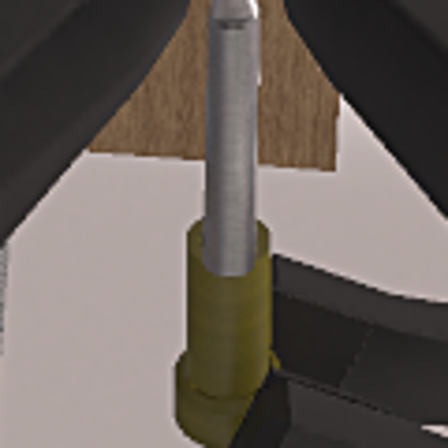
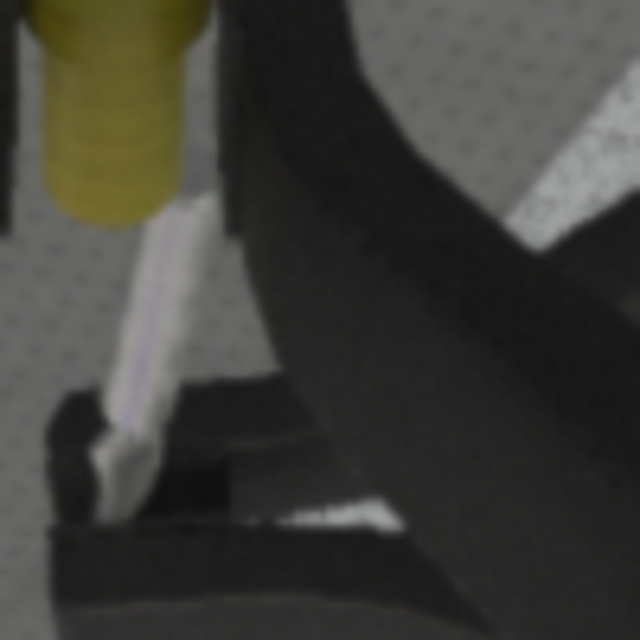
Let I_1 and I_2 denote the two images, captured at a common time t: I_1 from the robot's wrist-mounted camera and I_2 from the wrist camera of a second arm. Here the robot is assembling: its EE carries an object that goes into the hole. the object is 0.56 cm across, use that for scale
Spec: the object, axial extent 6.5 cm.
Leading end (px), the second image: [188, 171]
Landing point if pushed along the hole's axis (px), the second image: [188, 167]
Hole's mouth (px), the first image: [228, 238]
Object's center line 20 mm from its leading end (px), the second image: [151, 336]
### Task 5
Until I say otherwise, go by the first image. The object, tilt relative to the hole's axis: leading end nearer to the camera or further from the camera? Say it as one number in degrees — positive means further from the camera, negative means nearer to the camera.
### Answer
-6
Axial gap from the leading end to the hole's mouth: 0.4 mm
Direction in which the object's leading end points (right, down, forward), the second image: [0.12, -0.73, -0.67]
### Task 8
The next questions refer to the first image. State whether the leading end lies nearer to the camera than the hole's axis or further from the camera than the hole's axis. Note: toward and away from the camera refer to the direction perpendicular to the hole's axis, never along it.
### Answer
Nearer
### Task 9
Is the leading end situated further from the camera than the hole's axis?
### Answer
No
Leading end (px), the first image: [228, 266]
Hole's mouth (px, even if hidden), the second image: [112, 169]
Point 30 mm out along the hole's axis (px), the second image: [107, 406]
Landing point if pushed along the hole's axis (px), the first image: [228, 269]
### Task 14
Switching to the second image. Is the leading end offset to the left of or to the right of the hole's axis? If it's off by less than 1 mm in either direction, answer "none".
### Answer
Right
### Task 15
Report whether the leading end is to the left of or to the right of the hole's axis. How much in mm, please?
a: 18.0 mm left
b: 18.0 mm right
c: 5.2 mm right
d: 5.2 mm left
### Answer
c
